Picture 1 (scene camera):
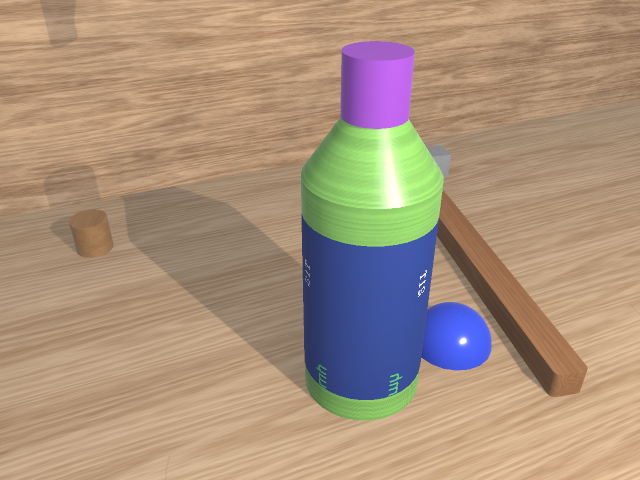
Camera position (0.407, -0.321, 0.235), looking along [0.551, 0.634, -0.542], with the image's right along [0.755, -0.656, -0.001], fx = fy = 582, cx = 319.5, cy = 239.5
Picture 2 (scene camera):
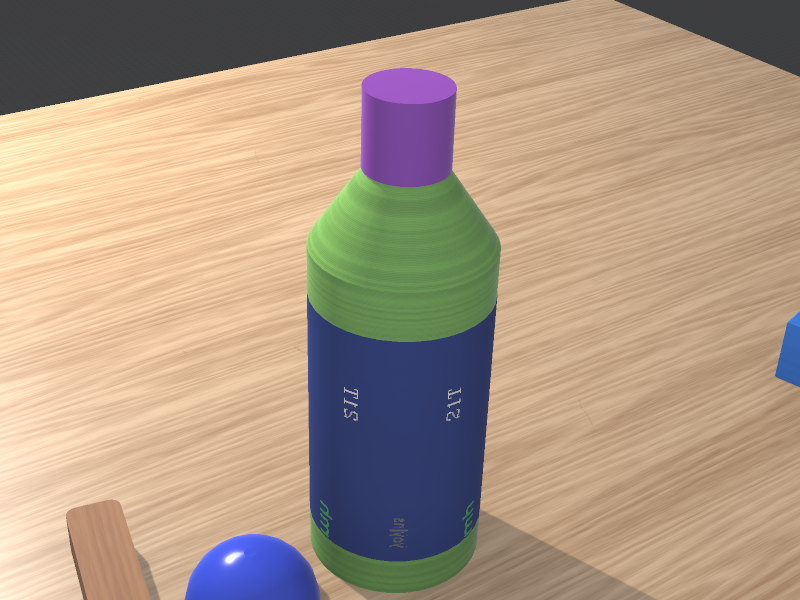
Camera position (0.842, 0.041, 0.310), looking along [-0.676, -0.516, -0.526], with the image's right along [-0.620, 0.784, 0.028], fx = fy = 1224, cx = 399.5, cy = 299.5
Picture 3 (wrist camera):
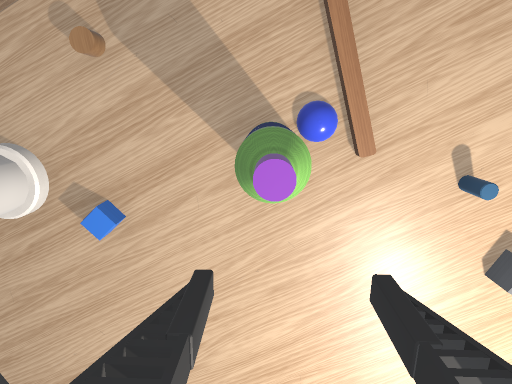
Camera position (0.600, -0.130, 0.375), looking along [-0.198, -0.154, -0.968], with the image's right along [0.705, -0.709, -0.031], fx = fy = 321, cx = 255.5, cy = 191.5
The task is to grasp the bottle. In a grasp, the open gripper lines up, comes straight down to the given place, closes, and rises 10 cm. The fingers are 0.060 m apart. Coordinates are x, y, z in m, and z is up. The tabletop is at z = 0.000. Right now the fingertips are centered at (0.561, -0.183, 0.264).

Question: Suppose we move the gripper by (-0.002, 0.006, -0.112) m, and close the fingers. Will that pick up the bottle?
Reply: No.
